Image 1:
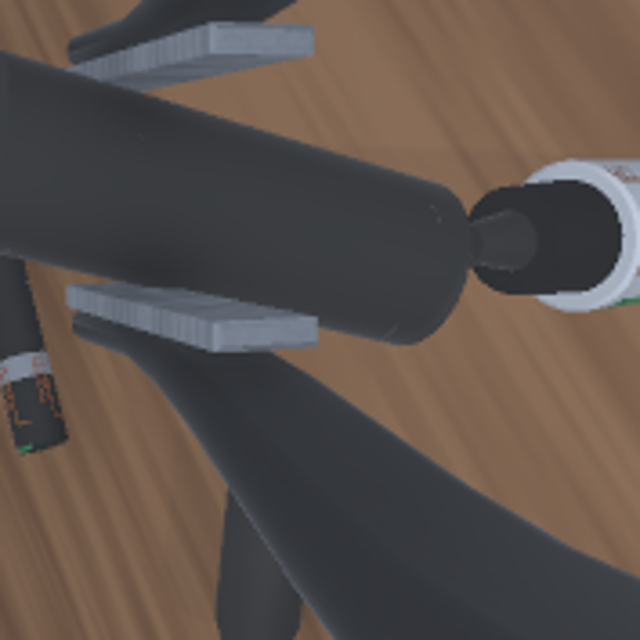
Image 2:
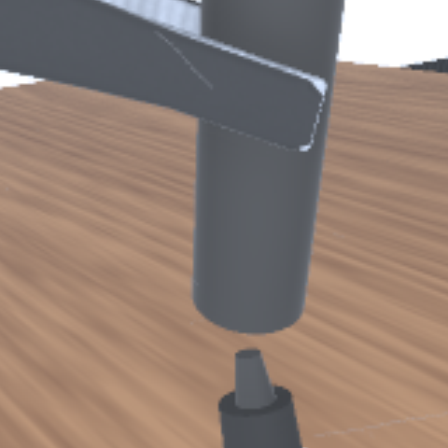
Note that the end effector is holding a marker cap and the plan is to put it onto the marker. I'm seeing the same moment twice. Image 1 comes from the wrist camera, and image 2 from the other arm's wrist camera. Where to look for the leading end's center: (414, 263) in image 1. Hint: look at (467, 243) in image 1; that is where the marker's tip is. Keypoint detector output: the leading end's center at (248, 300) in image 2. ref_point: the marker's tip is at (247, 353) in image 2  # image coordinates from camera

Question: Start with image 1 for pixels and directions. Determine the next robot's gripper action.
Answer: Swing the marker cap's tail end 16 degrees toward the bottom of the picture and 13 degrees toward the viewer, pivoting on its leading end. Shift the marker cap 2 mm toward the top of the picture and 1 mm toward the viewer. Then guide it straight on.

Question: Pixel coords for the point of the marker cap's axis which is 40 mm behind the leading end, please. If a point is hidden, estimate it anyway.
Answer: (89, 176)

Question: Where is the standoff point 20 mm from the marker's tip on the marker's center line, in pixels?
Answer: (353, 252)

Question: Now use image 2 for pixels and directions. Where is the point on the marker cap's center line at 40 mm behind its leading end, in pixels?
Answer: (269, 47)

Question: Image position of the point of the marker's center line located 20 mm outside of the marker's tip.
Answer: (228, 232)

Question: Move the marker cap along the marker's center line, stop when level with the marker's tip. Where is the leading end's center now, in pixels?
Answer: (255, 348)

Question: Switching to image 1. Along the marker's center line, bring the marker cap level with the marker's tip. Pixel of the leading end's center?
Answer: (459, 260)

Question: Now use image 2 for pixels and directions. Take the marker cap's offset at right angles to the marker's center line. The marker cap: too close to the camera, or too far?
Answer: Too far
